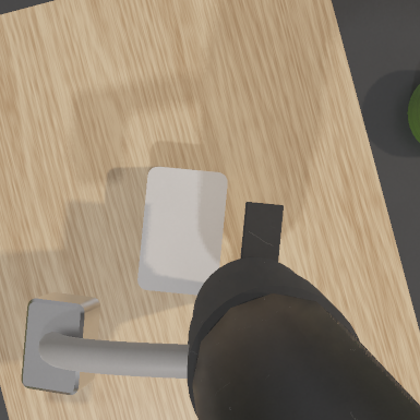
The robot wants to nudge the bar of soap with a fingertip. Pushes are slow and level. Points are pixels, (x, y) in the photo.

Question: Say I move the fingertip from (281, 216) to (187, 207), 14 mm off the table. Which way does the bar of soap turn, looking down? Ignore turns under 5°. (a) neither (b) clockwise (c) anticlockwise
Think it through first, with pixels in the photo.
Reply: In the photo, it goes mostly left.
The center of mass is at (182, 229).
The push's line passes above the center of mass.
Pushing left, above the center of mass, turns it counterclockwise.
Answer: c
